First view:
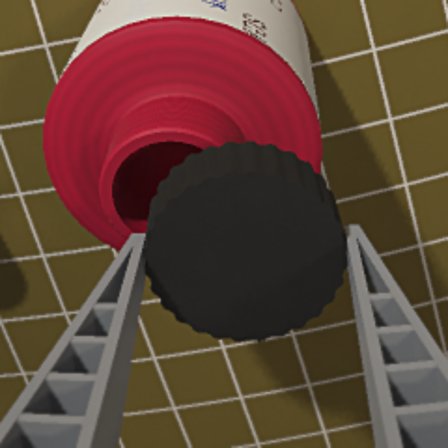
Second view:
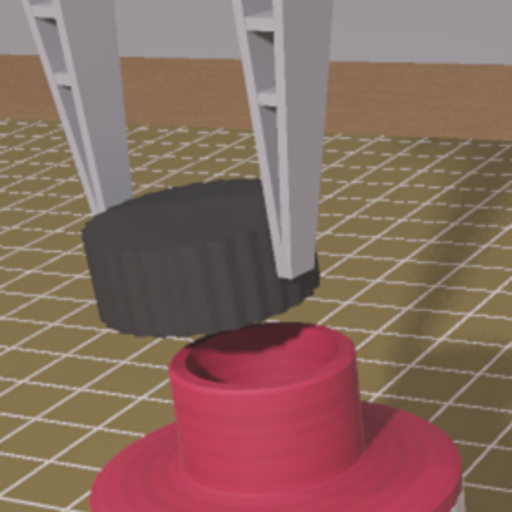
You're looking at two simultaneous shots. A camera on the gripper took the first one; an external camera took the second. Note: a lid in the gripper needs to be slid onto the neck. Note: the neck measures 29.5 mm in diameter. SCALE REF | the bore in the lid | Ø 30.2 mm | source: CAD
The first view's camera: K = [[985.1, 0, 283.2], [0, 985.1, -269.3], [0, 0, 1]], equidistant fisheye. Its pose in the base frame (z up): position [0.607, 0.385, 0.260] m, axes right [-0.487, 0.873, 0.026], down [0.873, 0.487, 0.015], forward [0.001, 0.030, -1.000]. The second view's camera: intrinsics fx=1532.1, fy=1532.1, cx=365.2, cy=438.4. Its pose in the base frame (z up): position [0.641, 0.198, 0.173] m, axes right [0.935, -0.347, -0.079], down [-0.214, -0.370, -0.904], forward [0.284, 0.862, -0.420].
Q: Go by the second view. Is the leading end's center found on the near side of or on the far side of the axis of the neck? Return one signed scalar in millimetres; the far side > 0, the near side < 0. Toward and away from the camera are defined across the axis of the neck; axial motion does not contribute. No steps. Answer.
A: +12.1
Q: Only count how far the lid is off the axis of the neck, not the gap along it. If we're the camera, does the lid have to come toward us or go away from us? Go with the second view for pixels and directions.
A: toward us
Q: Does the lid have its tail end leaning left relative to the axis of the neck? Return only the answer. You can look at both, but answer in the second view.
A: Yes
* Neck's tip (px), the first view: [173, 195]
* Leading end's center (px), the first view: [243, 225]
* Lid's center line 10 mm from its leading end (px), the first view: [245, 250]
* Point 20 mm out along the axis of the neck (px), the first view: [164, 246]
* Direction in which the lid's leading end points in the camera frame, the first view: [-0.07, 0.02, 1.00]
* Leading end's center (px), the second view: [210, 295]
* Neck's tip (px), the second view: [261, 354]
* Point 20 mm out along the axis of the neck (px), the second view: [247, 231]
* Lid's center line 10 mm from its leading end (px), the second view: [199, 236]
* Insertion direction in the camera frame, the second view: [0.08, 0.90, 0.42]
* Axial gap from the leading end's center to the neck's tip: 6.4 mm
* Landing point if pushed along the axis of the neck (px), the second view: [215, 332]
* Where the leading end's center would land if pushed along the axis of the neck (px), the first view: [244, 210]
